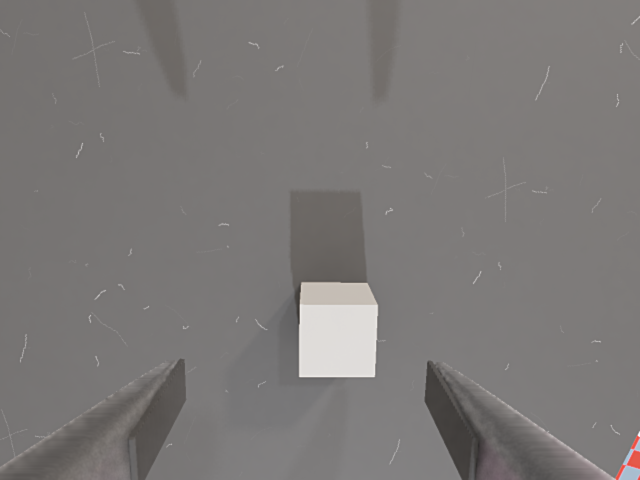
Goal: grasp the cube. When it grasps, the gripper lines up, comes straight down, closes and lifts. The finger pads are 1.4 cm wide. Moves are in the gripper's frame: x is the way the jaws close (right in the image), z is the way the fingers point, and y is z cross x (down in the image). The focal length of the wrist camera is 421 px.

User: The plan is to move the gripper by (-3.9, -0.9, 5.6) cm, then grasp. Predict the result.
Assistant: A finger hits the cube on the way in.

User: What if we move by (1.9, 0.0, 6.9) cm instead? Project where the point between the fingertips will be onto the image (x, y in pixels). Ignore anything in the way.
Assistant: (346, 306)

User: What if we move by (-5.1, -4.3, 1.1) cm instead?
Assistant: (151, 239)
